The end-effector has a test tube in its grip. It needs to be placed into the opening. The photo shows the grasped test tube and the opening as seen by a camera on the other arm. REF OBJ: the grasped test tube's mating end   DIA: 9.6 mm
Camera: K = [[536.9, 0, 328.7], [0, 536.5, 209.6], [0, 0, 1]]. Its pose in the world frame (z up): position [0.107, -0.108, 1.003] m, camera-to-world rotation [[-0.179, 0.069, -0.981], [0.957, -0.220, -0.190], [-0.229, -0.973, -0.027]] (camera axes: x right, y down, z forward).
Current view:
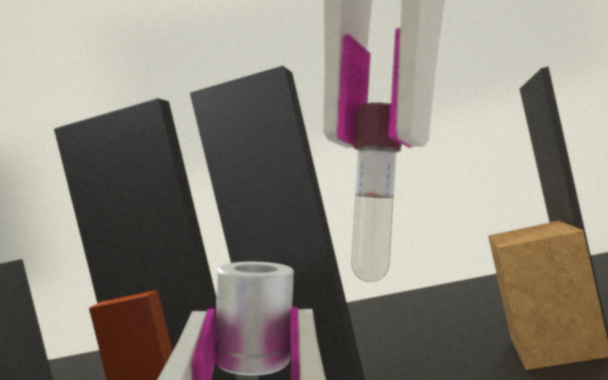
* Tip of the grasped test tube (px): (369, 281)
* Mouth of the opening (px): (255, 268)
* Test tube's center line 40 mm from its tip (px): (378, 121)
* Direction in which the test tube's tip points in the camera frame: [-0.07, 1.00, -0.05]
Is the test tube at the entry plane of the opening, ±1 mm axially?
Yes
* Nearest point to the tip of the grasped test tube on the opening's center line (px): (255, 267)
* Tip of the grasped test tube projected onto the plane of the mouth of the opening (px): (369, 282)
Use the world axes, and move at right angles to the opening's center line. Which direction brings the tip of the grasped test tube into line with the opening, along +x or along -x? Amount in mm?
-x, 5.8 mm
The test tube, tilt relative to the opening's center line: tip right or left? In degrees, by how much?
Left, 1.1°
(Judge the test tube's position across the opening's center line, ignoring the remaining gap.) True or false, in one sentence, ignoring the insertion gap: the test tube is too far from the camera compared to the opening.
False, it is not too far from the camera.
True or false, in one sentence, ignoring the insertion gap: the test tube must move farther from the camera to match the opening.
True, it must move farther from the camera.
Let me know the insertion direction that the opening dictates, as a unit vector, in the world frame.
[0.00, -0.28, -0.96]
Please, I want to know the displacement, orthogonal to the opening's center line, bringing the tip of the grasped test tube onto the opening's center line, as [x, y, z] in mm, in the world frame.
[-5.8, -29.7, 8.7]
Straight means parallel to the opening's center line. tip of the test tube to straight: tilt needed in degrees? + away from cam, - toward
+7.6°
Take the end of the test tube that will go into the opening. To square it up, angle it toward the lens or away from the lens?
Away from the lens
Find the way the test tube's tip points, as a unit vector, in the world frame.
[0.13, -0.27, -0.95]
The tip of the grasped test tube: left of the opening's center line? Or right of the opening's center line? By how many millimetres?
Right, 29.2 mm
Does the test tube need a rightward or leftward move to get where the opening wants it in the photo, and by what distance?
Leftward, 29.2 mm
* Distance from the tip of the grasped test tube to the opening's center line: 31.5 mm
